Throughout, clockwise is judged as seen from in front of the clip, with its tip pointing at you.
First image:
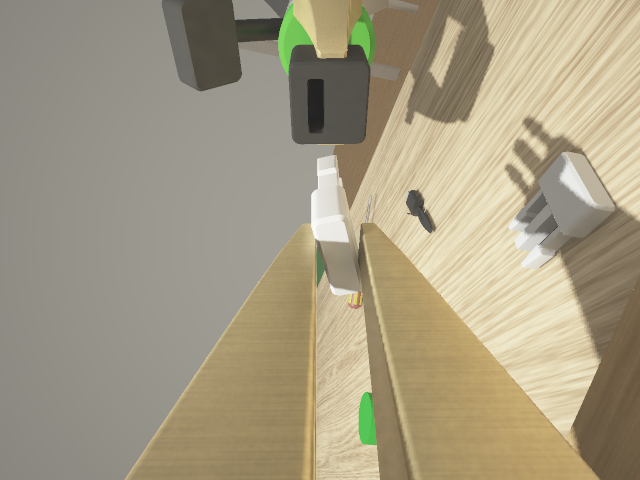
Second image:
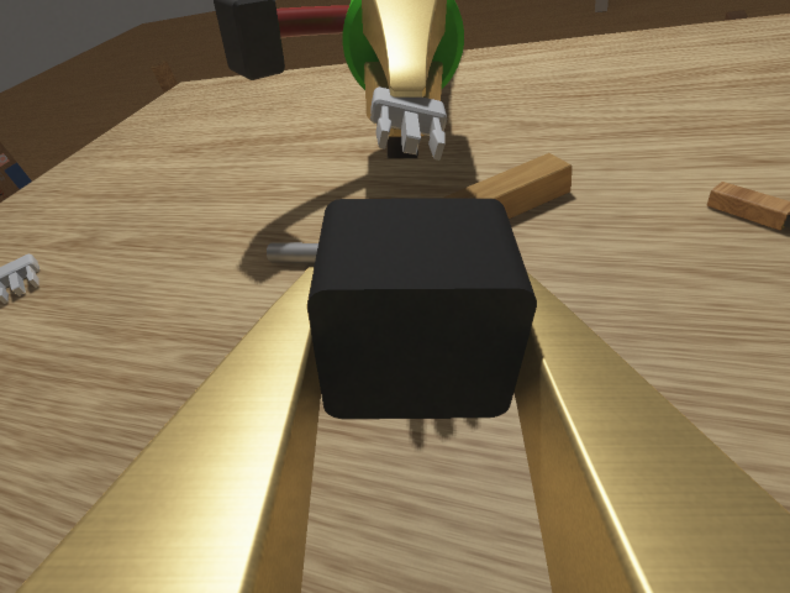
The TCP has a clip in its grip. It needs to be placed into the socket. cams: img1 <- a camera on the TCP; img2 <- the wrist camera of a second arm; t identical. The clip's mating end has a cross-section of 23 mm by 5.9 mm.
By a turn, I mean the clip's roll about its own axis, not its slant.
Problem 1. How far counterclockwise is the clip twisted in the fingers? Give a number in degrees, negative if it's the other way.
-13

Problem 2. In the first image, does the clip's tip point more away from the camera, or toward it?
Away

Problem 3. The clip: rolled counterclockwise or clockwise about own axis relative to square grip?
Clockwise
